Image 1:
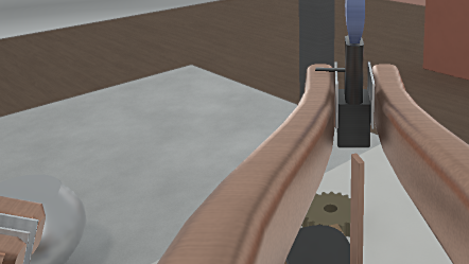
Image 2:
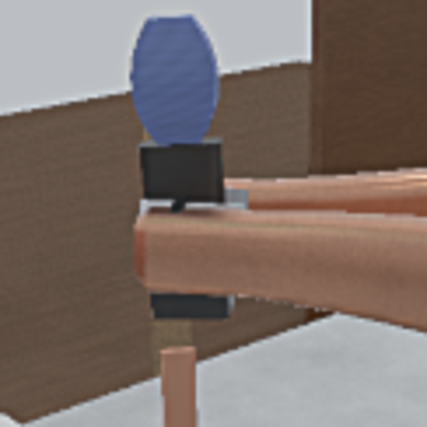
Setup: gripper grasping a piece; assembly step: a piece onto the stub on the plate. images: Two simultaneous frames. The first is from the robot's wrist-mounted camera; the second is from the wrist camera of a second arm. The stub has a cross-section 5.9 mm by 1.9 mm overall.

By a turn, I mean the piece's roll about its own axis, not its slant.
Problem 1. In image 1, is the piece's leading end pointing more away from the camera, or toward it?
away

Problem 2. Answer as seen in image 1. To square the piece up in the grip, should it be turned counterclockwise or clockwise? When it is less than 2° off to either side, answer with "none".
none
